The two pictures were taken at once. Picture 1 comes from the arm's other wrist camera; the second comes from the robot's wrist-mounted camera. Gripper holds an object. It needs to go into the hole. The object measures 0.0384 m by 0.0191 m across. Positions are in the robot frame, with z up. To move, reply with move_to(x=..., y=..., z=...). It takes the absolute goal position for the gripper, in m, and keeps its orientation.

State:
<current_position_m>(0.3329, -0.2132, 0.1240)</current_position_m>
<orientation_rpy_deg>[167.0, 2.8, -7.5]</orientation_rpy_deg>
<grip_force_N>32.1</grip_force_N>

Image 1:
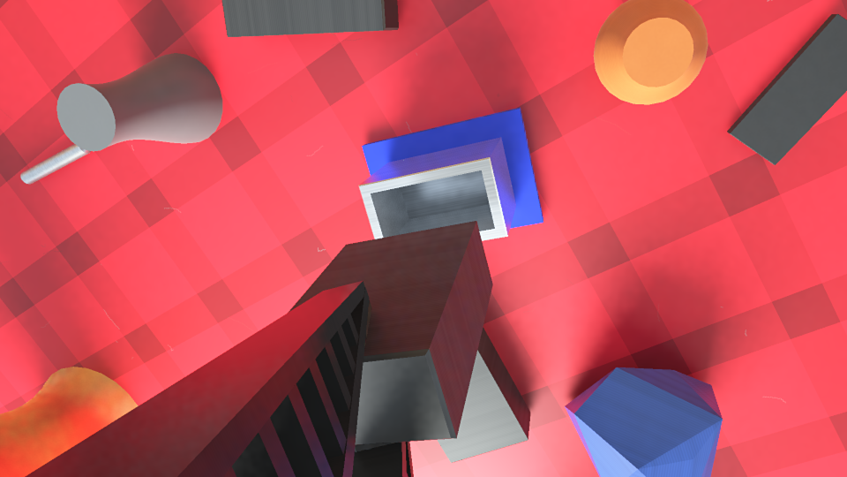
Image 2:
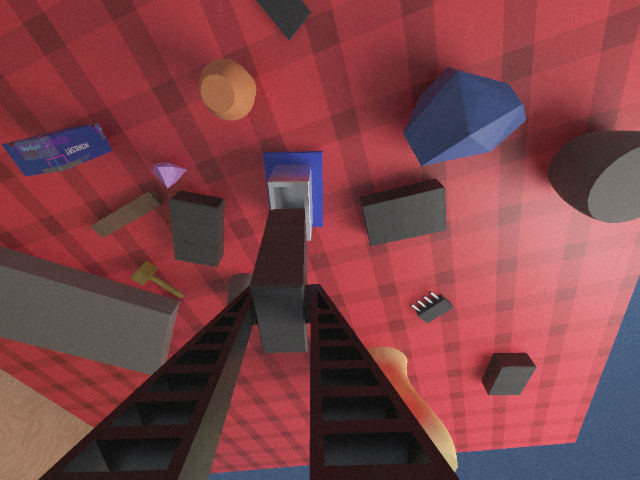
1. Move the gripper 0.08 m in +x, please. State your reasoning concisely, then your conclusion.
Now at (0.3329, -0.2132, 0.1240)
Move by (0.0800, 0.0000, 0.0000)
x: 0.3329 + 0.0800 = 0.4129
y: -0.2132 + 0.0000 = -0.2132
z: 0.1240 + 0.0000 = 0.1240
Final answer: move_to(x=0.4129, y=-0.2132, z=0.1240)

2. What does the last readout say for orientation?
[167.0, 2.8, -7.5]
